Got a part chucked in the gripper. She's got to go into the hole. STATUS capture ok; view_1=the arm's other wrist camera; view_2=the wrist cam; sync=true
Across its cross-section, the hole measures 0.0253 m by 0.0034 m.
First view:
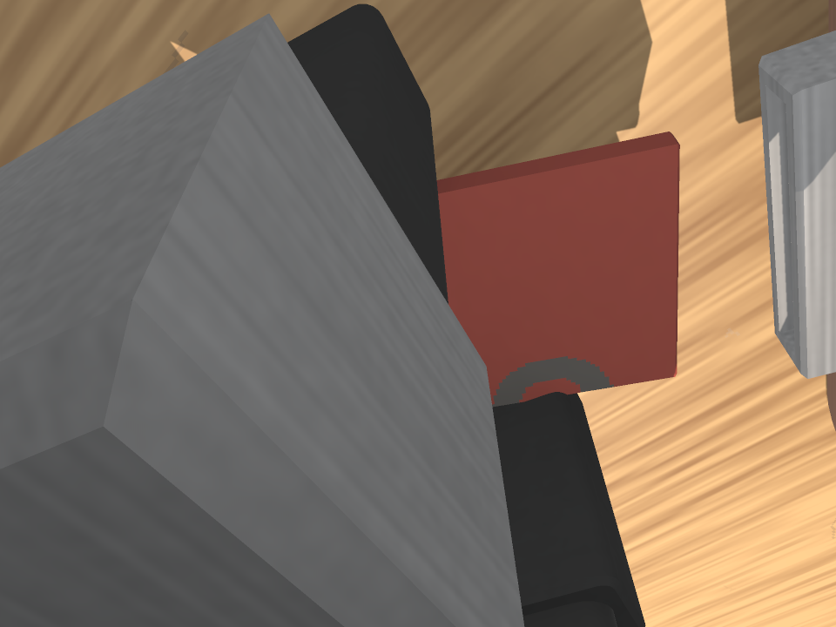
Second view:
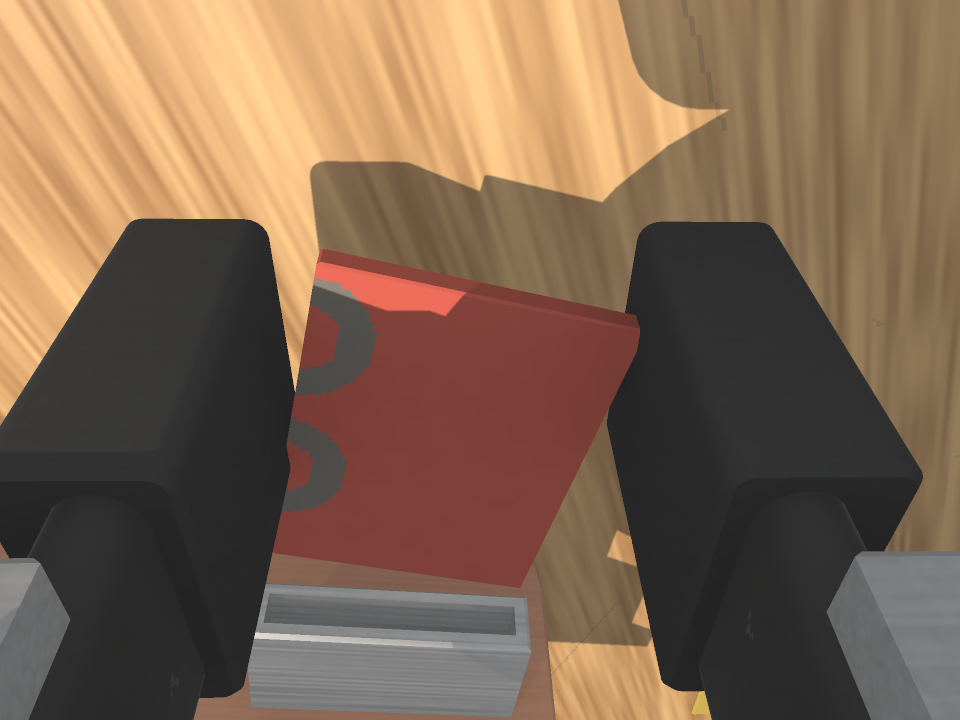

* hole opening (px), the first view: [782, 236]
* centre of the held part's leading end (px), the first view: [675, 267]
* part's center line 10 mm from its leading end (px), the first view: [555, 289]
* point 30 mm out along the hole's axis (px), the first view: [433, 338]
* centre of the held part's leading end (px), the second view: [398, 562]
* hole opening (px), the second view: [392, 614]
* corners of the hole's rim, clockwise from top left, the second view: [269, 593], [514, 606], [516, 635], [263, 622]
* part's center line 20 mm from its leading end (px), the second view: [447, 411]
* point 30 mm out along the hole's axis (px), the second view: [416, 394]
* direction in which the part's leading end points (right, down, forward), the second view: [-0.26, 0.76, 0.60]
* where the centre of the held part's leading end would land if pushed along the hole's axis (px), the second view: [392, 614]
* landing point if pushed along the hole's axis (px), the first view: [782, 236]

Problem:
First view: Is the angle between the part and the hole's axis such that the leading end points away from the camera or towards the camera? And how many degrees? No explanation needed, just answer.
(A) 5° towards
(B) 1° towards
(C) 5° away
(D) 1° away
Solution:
C

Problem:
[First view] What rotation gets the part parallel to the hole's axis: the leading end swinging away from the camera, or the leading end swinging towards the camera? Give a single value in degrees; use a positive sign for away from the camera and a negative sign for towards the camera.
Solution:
-5

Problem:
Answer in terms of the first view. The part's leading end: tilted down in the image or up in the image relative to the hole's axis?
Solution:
down

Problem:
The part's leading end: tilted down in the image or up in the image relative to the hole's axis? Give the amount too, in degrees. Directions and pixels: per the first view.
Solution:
6° down
